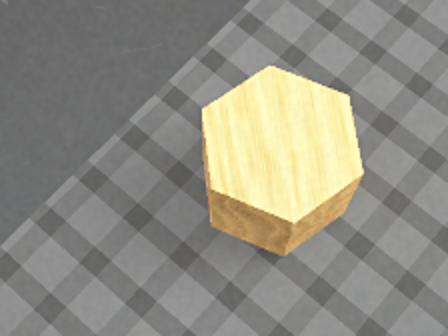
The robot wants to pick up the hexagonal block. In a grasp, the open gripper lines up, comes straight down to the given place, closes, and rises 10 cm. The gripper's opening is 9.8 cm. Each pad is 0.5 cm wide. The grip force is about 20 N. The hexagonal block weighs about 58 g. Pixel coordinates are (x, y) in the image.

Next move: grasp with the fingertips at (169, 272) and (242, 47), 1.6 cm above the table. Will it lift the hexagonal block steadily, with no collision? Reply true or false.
false
